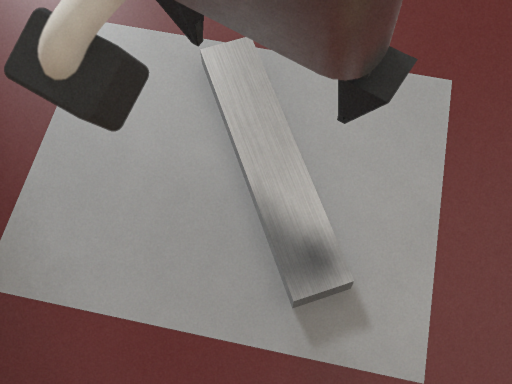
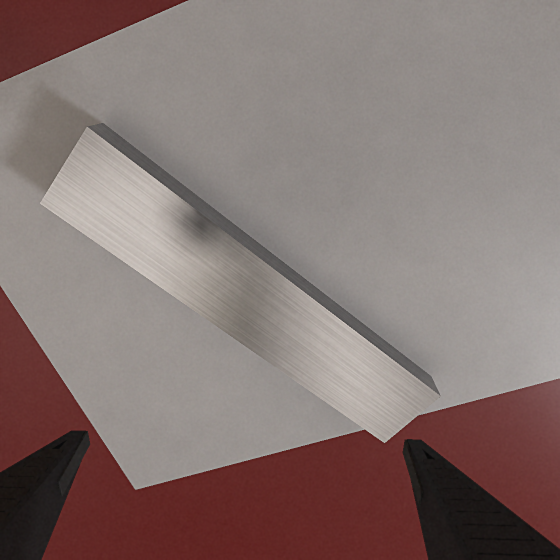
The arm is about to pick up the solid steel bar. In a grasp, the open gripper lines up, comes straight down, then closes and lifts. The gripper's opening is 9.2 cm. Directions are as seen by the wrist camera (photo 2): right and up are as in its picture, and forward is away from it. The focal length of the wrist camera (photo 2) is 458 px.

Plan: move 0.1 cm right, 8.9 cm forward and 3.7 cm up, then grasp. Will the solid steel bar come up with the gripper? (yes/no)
no

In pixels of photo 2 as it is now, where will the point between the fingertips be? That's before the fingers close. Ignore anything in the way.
[261, 300]
